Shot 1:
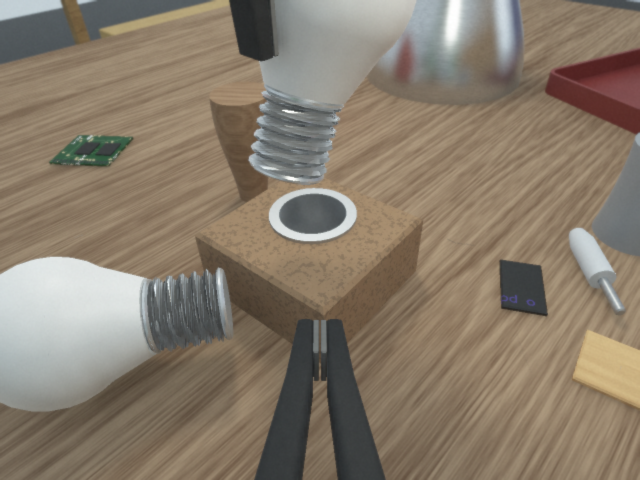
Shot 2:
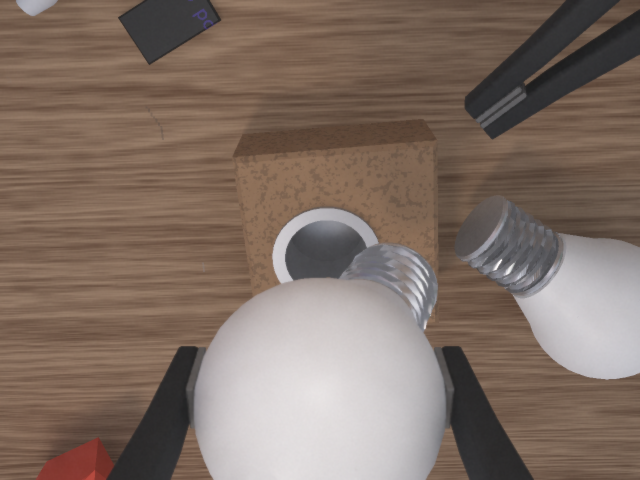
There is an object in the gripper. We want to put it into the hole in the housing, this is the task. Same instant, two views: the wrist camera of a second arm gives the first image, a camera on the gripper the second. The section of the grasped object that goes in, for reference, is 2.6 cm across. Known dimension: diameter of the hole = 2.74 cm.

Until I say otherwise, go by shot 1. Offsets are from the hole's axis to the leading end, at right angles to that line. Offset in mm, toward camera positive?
17.7 mm

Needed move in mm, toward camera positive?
-17.7 mm

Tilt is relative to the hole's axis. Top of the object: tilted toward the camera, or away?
Away

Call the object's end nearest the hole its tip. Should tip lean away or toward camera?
away

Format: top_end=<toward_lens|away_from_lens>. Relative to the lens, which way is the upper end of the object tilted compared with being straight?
top_end=away_from_lens

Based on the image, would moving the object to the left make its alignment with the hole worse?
Yes

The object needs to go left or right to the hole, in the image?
Right

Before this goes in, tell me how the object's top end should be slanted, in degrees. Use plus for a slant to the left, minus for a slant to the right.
+17°
